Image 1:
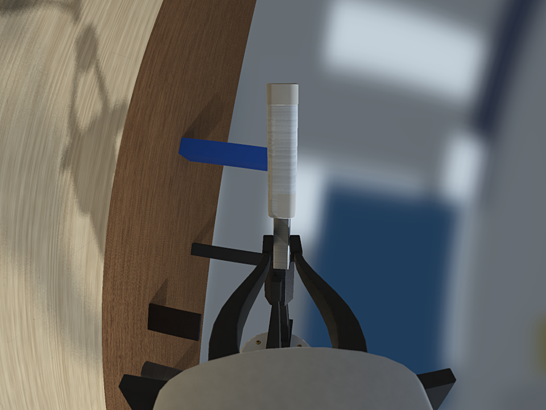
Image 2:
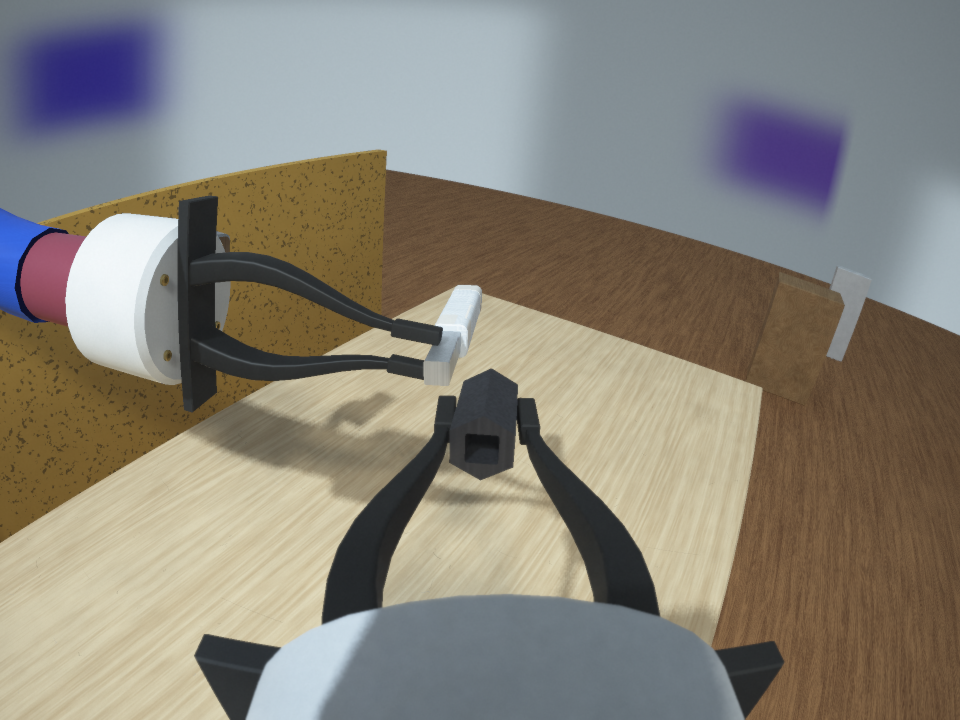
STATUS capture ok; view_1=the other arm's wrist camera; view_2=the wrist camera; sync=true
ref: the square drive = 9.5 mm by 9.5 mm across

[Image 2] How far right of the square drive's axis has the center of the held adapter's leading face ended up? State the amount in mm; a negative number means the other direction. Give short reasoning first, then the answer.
Leading end at (490, 396), square drive at (436, 373)
Gap along the axis ≈ 8.2 mm
Pushed straight on, it lands at (491, 387)
Its miss has a component of 56.9 px right
Scale that way ≈ 2.74 px/mm
Offset = 56.9 / 2.74 = 20.8 mm
Answer: 20.8
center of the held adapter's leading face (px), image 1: (279, 258)
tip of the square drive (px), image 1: (281, 264)
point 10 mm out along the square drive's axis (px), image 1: (281, 277)
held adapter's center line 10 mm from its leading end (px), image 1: (279, 269)
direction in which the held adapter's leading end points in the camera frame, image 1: [0.00, -0.93, -0.38]
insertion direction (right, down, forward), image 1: [0.00, -0.93, -0.38]
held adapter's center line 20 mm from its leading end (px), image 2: (486, 423)
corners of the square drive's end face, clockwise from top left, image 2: (423, 360), (449, 362), (449, 386), (423, 384)
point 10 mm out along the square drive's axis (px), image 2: (431, 384)
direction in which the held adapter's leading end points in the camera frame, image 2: [0.08, -0.36, 0.93]
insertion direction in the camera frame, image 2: [0.08, -0.36, 0.93]
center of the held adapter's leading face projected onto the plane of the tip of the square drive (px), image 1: (279, 248)

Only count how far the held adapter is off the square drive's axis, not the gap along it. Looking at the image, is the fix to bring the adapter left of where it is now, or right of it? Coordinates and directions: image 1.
The fix is to bring it right.

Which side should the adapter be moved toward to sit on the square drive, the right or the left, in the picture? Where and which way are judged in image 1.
right
